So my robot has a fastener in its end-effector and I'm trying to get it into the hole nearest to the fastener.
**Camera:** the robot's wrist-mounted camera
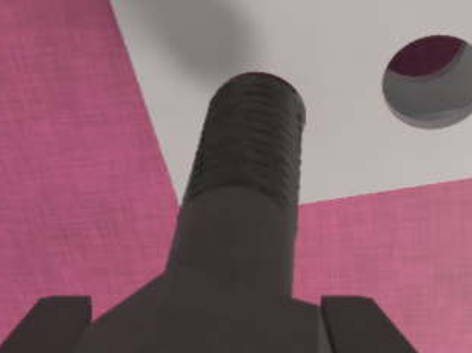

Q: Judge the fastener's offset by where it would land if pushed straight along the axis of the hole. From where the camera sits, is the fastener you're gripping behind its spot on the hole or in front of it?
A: In front

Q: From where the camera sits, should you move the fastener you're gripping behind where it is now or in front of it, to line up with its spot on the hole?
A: Behind

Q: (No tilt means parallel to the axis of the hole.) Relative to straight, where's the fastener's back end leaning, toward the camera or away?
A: It's leaning away from the camera.

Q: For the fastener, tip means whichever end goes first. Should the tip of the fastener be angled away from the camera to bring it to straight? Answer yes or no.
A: yes

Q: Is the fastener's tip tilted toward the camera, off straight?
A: Yes.
